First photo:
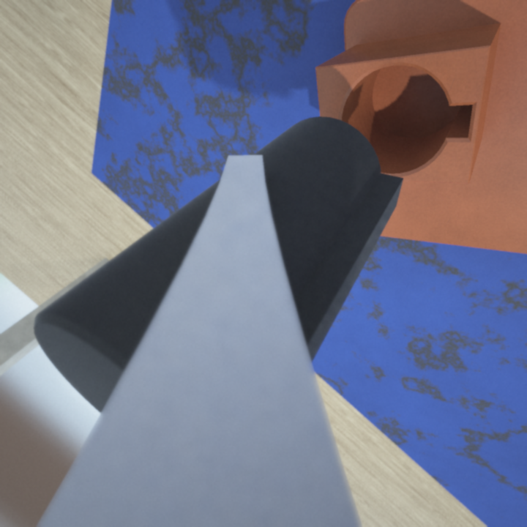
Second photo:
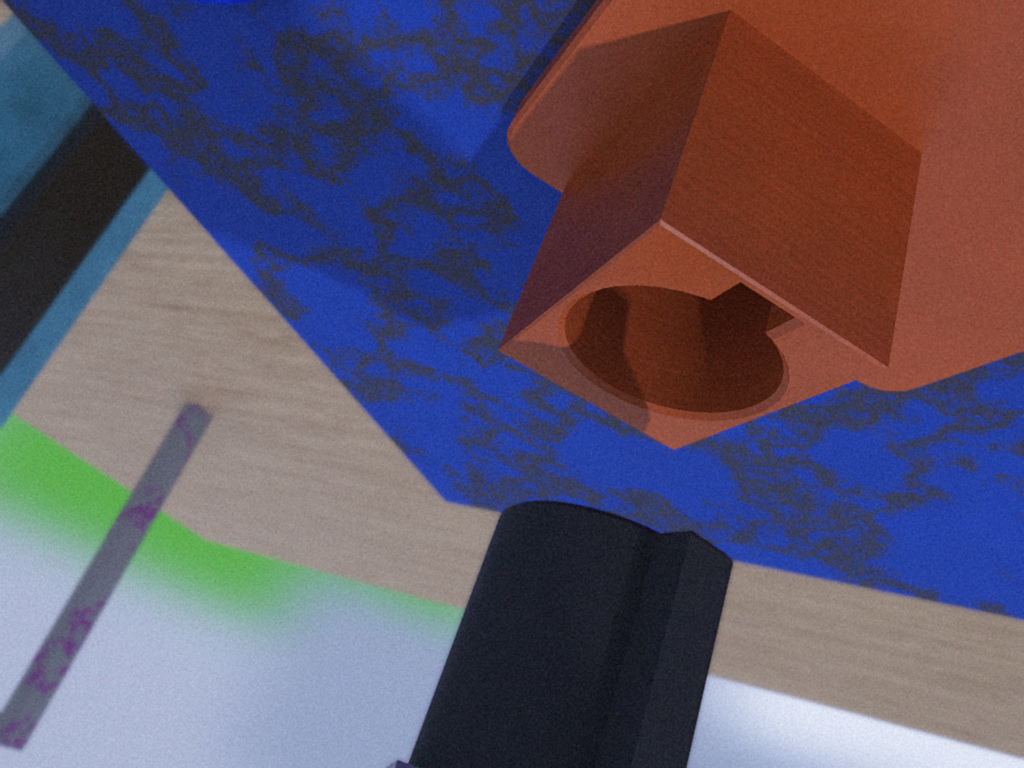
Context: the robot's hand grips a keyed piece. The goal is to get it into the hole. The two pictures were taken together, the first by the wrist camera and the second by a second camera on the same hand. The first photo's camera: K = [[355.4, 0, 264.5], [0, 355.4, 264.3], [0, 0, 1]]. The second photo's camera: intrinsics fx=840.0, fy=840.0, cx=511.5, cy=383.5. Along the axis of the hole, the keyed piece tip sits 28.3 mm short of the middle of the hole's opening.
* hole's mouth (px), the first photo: (391, 125)
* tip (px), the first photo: (325, 173)
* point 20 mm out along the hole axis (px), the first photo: (372, 147)
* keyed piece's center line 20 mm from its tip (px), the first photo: (296, 205)
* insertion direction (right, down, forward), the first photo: [0.50, -0.58, 0.65]
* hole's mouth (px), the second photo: (668, 359)
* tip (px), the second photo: (603, 548)
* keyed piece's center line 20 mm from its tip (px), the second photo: (565, 675)
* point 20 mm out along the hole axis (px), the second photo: (634, 472)
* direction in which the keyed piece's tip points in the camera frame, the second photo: [0.33, -0.83, 0.44]
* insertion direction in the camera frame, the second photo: [0.33, -0.83, 0.44]
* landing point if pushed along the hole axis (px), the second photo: (650, 395)
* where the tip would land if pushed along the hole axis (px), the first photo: (356, 140)

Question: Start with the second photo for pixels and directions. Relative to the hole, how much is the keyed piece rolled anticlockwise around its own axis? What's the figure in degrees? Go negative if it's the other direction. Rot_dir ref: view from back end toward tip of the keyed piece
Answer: -11

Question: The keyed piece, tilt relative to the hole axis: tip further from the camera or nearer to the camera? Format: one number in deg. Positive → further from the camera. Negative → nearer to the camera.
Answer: 0

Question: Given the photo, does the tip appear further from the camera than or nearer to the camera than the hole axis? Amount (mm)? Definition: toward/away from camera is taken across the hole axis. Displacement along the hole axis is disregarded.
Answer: further, 13 mm

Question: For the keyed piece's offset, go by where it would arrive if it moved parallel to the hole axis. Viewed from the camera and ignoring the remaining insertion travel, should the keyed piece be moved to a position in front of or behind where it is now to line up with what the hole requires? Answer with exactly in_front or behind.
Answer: in_front

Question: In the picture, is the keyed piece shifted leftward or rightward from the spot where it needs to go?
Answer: It's shifted leftward.

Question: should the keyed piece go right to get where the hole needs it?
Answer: yes

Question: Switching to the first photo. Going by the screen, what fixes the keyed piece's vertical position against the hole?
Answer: Bring it higher

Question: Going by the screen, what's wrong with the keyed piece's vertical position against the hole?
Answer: It's low
